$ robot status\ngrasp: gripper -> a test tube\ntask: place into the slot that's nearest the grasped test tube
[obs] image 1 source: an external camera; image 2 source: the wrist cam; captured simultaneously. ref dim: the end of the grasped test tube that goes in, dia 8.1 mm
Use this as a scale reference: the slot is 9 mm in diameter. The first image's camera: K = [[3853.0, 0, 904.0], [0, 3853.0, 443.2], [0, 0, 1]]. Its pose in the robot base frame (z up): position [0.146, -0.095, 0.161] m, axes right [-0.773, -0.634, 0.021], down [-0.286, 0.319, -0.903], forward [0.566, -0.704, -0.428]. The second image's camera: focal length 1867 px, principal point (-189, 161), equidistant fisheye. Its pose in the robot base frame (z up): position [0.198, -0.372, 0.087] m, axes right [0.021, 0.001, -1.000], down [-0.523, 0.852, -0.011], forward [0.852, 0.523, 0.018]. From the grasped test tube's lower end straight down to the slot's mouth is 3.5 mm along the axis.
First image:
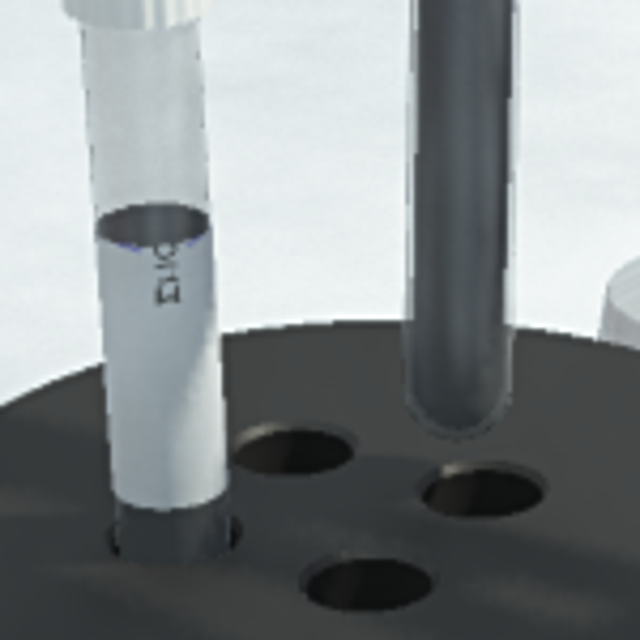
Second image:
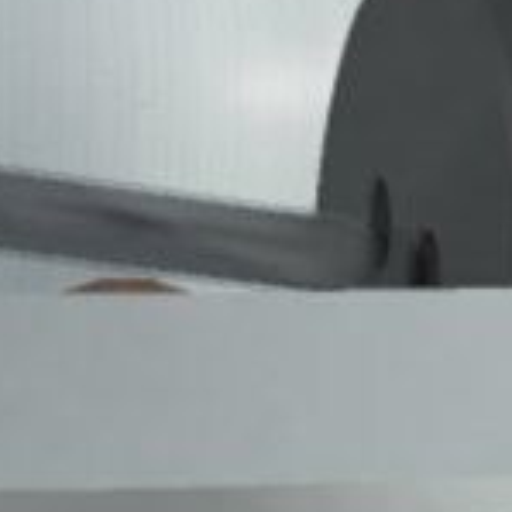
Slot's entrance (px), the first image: (481, 489)
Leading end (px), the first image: (456, 437)
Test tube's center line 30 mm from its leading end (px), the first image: (464, 44)
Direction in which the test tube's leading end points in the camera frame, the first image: [-0.06, 0.95, 0.31]
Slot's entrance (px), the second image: (423, 278)
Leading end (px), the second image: (380, 263)
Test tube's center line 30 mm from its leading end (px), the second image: (65, 219)
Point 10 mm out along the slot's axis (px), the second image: (319, 278)
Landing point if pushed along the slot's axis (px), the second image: (416, 263)
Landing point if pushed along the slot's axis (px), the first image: (457, 479)
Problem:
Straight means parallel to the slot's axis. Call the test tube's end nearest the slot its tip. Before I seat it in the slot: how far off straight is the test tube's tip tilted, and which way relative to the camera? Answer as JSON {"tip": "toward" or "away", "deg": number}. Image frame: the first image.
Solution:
{"tip": "toward", "deg": 7}
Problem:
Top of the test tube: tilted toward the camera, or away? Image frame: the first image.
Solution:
Away
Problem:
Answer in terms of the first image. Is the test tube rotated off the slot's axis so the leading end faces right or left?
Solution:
Left
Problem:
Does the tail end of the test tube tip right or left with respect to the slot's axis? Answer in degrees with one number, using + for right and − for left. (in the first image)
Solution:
3
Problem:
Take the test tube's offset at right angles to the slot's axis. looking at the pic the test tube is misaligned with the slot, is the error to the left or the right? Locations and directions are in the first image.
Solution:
to the left
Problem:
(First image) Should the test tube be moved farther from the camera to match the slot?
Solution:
No
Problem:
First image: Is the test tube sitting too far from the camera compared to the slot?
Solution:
Yes
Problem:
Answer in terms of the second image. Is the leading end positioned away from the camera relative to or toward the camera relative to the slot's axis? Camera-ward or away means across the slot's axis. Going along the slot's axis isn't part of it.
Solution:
Away
